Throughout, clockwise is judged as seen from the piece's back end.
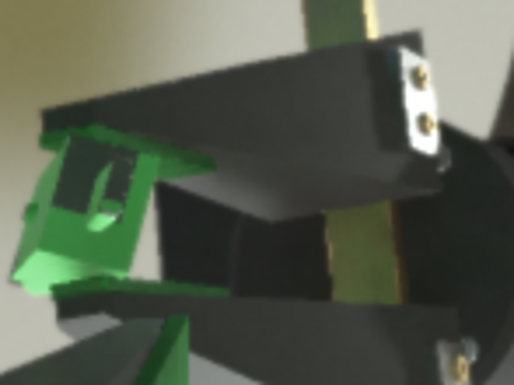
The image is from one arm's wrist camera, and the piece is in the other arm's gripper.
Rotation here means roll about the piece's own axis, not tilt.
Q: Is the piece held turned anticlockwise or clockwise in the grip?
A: Anticlockwise
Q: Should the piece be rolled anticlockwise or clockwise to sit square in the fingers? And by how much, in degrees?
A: 20° clockwise
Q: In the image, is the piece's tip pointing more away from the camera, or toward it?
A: Toward
